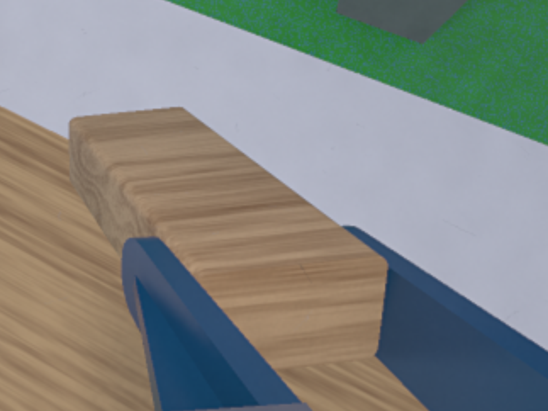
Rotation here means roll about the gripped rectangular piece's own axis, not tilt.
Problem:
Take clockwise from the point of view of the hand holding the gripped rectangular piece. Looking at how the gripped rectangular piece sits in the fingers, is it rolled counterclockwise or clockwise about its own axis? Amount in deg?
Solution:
counterclockwise, 3 degrees

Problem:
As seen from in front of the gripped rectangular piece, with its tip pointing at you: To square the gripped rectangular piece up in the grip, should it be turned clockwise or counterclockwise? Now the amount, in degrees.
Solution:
counterclockwise, 3 degrees

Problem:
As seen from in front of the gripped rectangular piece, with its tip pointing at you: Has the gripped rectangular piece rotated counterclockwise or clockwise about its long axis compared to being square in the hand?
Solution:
clockwise
